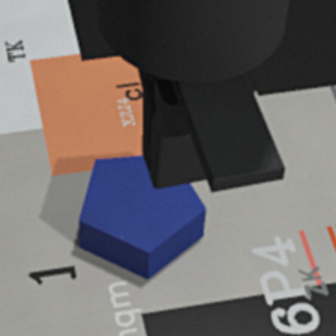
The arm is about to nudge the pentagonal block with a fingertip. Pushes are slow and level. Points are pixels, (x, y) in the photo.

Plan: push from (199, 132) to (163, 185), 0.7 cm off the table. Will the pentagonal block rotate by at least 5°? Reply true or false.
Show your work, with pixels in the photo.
In the photo, it goes mostly down.
The center of mass is at (139, 211). Projected to the push's height, it's at (139, 217).
The push's line passes through the center of mass.
Pushing down, through the center of mass, slides it with almost no turn.
Answer: false
